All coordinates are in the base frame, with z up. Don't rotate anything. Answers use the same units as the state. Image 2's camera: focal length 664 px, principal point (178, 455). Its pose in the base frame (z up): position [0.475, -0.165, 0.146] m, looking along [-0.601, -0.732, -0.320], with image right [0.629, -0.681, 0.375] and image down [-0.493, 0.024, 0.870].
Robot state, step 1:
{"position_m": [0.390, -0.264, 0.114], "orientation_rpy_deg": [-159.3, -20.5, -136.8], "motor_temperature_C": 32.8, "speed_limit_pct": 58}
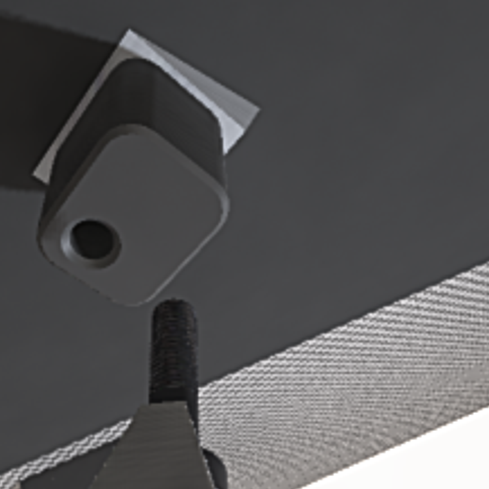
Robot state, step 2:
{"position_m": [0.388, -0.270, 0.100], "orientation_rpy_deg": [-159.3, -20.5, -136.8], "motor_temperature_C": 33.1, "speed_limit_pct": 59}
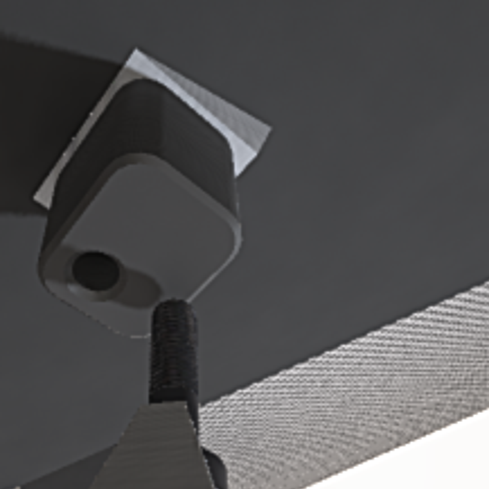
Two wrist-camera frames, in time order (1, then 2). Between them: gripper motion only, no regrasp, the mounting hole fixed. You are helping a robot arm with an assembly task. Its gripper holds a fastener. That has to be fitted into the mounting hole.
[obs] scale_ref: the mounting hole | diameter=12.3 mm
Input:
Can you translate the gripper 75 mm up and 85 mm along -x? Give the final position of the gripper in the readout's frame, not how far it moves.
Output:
[0.303, -0.270, 0.175]

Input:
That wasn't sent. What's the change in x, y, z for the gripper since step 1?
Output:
[-0.002, -0.006, -0.014]
